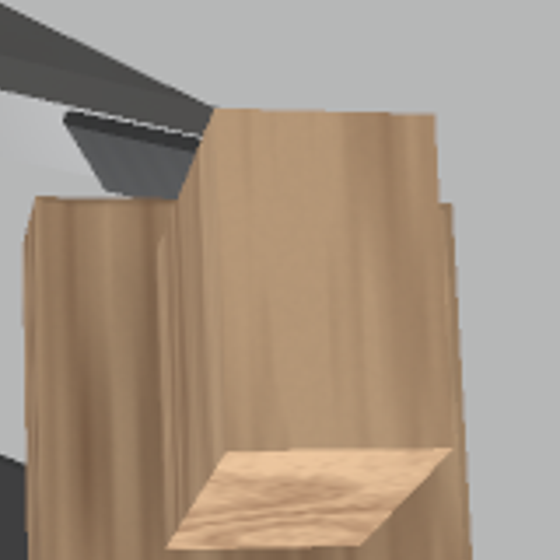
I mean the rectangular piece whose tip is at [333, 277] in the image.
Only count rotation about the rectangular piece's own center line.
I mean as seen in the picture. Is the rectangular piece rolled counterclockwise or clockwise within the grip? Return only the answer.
counterclockwise
